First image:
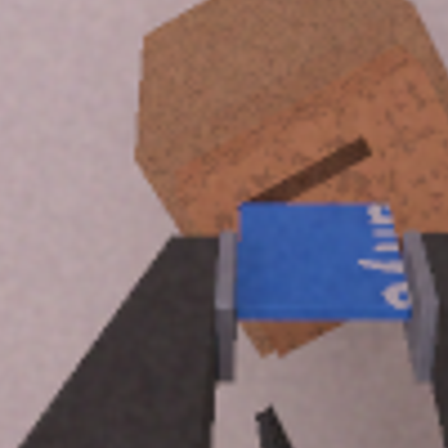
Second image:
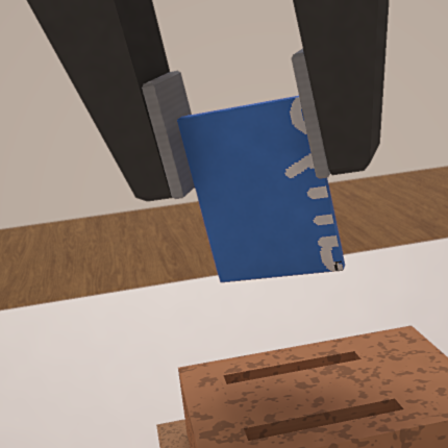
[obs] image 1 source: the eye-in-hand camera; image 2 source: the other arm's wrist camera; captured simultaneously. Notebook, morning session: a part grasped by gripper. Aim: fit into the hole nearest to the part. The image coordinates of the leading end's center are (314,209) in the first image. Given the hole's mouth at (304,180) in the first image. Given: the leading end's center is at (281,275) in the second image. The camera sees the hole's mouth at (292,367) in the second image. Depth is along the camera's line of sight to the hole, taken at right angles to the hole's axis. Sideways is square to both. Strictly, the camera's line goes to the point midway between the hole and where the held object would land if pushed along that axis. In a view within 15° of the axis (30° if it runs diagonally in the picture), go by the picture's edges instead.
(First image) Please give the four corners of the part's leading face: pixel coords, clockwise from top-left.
(240,203), (388,203), (387,215), (240,215)
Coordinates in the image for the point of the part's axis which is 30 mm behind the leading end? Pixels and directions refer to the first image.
(323,307)
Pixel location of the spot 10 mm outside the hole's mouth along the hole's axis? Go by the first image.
(312,199)
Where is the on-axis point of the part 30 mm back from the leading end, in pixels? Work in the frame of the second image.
(244,117)
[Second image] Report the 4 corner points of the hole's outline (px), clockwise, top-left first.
(223,375), (354,351), (361,359), (226,384)
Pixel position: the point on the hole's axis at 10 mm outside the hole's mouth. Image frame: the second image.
(287,317)
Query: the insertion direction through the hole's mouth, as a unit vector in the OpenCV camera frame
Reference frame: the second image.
[0.10, 0.96, 0.25]
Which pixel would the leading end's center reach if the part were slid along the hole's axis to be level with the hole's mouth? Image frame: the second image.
(290,364)
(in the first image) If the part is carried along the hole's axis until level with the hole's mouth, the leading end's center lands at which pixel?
(300,174)
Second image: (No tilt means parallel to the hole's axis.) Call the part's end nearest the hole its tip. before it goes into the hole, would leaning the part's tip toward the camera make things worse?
no
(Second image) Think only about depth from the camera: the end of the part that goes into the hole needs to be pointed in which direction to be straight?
Toward the camera
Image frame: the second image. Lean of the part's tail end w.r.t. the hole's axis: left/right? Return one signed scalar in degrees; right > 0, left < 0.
-7
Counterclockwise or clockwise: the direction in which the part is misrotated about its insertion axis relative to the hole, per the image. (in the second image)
clockwise
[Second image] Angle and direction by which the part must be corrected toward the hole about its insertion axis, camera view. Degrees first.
29° counterclockwise
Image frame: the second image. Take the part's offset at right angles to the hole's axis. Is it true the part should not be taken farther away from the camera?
Yes
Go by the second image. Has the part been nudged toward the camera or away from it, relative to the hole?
Away from it
